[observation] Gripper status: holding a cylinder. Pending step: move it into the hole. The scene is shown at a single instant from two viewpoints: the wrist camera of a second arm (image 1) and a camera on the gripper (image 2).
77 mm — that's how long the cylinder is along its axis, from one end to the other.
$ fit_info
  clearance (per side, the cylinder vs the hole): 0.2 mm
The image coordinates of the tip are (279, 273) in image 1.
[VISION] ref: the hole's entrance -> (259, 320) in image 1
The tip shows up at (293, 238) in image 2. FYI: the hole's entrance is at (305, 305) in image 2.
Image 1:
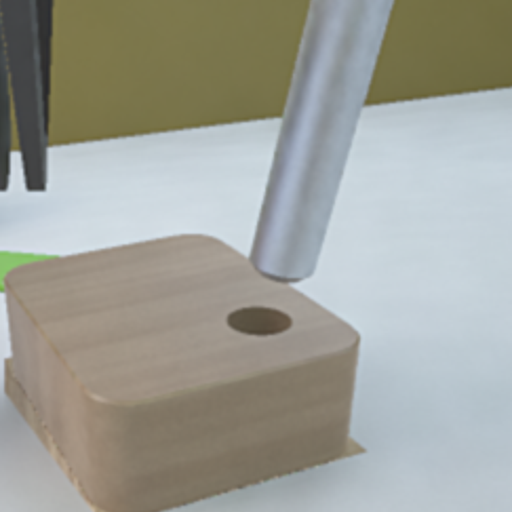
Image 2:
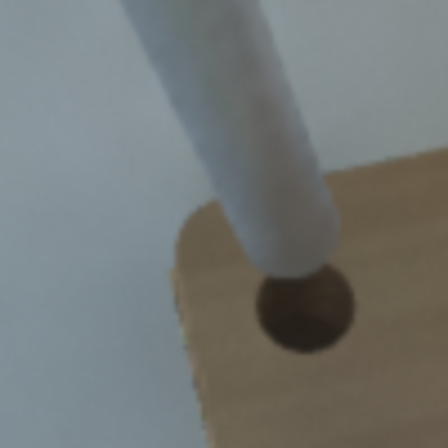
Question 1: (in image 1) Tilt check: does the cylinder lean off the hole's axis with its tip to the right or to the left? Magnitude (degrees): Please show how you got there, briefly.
Tip at (279, 273)
30 mm back along its center line: (334, 63)
If it were straight, that would be at (293, 61)
The difference has a component of 42.2 px to the right
At about 7.96 px/mm, that's 42.2 / 7.96 = 5.3 mm
Its tail end leans asin(5.3 / 30) = 10° that way, so its tip points to the left
=> left, 10 degrees

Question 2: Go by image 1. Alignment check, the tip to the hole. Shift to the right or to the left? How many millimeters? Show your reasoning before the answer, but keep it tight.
Tip at (279, 273), hole at (259, 320)
Gap along the axis ≈ 9.5 mm
Pushed straight in, it lands at (275, 330)
Its miss has a component of 16.8 px to the right
Scale that way ≈ 6.58 px/mm
Offset = 16.8 / 6.58 = 2.6 mm
=> left, 2.6 mm

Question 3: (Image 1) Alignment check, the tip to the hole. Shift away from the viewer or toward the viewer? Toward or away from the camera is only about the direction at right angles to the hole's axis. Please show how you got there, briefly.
Image 1: tip at (279, 273), hole at (259, 320)
Image 2: tip at (293, 238), hole at (305, 305)
Let g be the gap along the axis, d the offset away from image 1's camera, and s the offset to the right in image 1
s ≈ 2.6 mm
In image 1 it looks 7.1 mm out along the axis: 0.9 g + 0.45 d = 7.1
In image 2 it looks 6.6 mm out along the axis: 0.32 g - 0.91 d + 0.27 s = 6.6
Solving: g = 9.5 mm, d = -3.2 mm
=> away
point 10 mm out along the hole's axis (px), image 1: (262, 261)
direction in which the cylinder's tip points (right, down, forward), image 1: [-0.13, 0.86, 0.49]
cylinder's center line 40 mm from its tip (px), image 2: (210, 45)
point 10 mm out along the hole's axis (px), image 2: (307, 272)
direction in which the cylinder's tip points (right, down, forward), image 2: [0.18, 0.34, 0.92]
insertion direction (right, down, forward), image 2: [0.00, 0.31, 0.95]
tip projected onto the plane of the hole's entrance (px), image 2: (292, 270)

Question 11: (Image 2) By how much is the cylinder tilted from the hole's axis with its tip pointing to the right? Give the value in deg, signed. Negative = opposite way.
10

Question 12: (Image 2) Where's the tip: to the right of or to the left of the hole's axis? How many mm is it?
left, 1.5 mm
